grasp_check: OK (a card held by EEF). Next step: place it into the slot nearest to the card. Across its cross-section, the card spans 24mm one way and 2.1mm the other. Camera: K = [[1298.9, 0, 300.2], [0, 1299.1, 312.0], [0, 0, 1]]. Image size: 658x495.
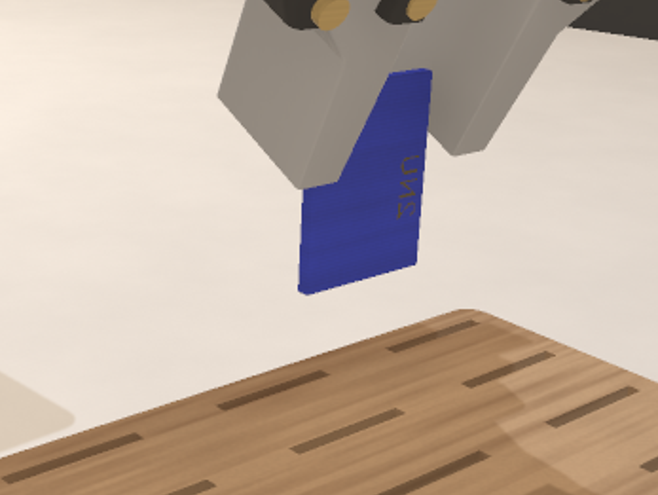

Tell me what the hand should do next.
It's lined up and straight, so slide it straight in.
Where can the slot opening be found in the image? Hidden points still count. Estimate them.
(349, 430)
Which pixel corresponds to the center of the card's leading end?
(359, 278)
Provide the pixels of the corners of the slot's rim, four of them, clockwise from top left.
(288, 448), (395, 407), (406, 413), (299, 454)
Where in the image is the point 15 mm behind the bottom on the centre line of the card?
(365, 187)
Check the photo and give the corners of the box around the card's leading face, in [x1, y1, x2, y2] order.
[297, 261, 416, 296]
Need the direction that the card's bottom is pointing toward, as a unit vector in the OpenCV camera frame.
[-0.04, 0.92, 0.38]
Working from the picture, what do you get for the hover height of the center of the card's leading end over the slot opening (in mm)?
27.0
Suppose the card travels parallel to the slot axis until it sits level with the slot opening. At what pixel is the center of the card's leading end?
(349, 430)
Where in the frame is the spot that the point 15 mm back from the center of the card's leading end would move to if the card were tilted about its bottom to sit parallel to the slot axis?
(365, 187)
